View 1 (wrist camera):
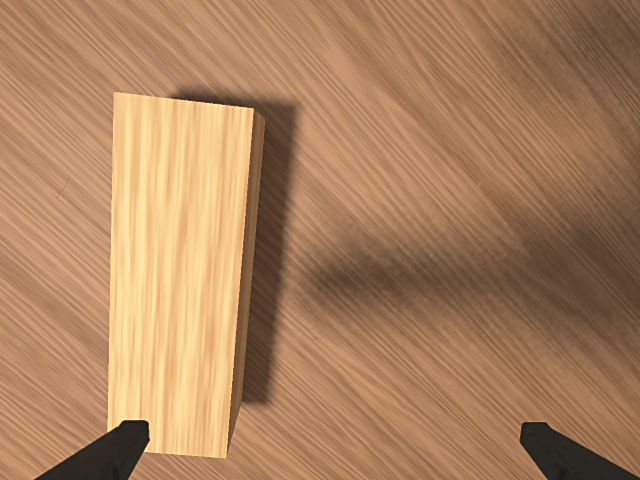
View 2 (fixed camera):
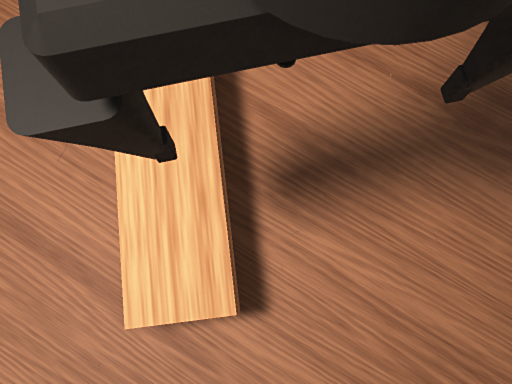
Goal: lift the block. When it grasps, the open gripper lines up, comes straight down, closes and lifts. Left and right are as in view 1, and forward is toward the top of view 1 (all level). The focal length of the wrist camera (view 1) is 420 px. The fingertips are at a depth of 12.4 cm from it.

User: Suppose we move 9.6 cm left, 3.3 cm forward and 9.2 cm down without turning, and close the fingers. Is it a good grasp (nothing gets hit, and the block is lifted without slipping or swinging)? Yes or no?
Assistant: No
